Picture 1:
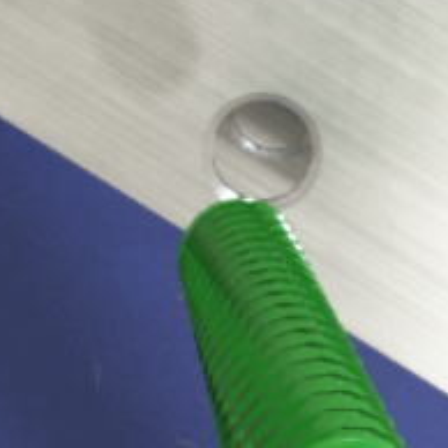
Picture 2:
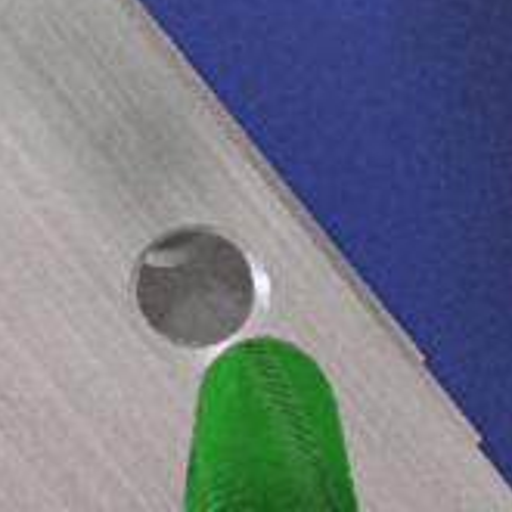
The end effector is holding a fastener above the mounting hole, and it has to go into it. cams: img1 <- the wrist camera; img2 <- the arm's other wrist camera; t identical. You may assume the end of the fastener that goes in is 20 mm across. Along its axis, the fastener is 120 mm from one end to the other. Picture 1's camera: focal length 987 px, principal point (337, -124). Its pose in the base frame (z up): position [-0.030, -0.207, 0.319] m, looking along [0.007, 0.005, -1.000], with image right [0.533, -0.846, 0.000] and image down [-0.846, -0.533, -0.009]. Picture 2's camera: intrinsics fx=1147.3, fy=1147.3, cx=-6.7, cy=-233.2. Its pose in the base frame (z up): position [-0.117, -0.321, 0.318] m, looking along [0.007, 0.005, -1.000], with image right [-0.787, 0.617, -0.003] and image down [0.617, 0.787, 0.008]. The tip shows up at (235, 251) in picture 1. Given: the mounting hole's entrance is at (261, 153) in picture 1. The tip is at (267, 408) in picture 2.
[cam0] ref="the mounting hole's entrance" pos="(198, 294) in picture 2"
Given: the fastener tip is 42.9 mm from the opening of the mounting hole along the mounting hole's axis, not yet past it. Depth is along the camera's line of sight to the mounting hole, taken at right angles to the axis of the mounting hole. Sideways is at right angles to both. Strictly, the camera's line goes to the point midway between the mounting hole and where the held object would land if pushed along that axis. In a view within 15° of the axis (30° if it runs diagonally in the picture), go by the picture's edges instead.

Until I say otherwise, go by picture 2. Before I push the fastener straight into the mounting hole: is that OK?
No. Tilt the fastener's tail end 7.6° to the right and 15.4° away from the viewer, pivoting on its tip. Shift the fastener 0.004 m to the left and 0.003 m away from the viewer. Then push it straight in.
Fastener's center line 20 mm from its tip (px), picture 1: (259, 315)
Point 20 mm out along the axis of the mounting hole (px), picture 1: (253, 182)
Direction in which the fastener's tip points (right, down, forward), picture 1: [-0.27, -0.10, 0.96]
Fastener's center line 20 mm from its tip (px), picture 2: (268, 464)
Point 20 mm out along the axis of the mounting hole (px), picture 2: (219, 352)
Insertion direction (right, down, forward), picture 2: [0.00, -0.01, 1.00]
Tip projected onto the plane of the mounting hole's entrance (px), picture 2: (211, 273)
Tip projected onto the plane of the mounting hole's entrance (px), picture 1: (256, 175)
